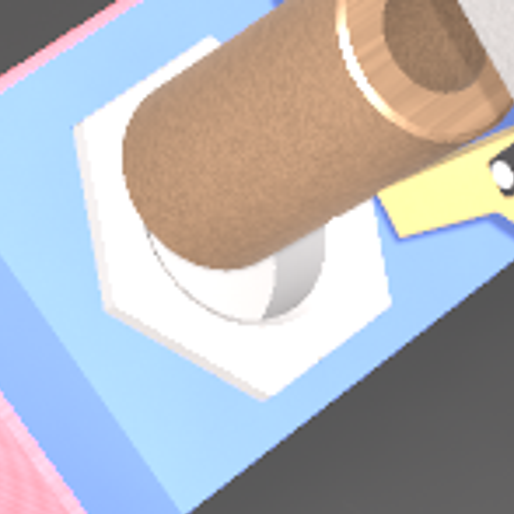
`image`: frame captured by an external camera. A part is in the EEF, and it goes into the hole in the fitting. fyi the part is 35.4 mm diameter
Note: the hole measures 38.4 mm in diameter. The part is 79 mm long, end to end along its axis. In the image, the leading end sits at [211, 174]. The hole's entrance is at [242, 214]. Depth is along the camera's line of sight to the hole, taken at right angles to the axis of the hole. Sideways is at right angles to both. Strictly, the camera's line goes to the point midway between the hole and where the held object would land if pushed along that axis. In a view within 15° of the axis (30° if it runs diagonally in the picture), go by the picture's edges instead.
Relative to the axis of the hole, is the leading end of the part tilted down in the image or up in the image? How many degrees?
0°
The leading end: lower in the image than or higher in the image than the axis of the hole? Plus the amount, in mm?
higher, 8.9 mm
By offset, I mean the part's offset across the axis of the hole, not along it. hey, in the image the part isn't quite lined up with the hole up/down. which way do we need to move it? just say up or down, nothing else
down
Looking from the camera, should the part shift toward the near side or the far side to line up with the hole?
Far side
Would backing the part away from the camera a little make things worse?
No
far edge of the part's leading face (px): [281, 131]
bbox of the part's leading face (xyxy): [121, 78, 298, 269]
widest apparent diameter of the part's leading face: 202 px
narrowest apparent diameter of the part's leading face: 164 px
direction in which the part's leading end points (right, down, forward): [-0.58, 0.14, 0.80]
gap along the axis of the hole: 3.3 mm
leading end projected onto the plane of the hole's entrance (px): [202, 179]
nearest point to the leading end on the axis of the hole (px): [251, 208]
